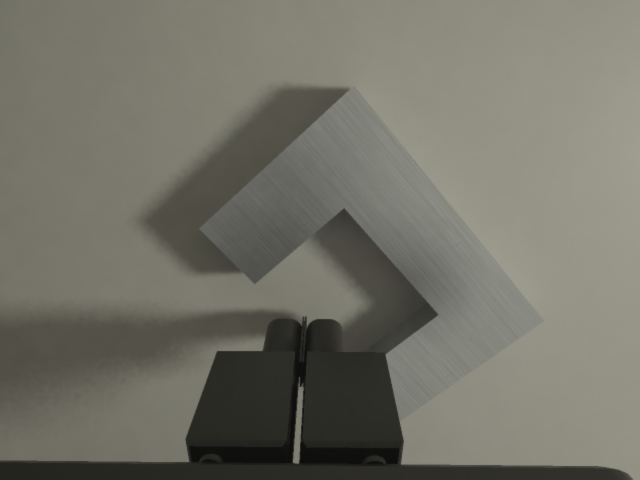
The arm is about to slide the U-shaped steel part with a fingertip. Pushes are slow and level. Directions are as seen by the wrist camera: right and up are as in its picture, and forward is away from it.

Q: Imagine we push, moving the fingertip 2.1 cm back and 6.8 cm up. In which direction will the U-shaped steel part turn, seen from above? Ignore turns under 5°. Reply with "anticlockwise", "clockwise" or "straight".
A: clockwise
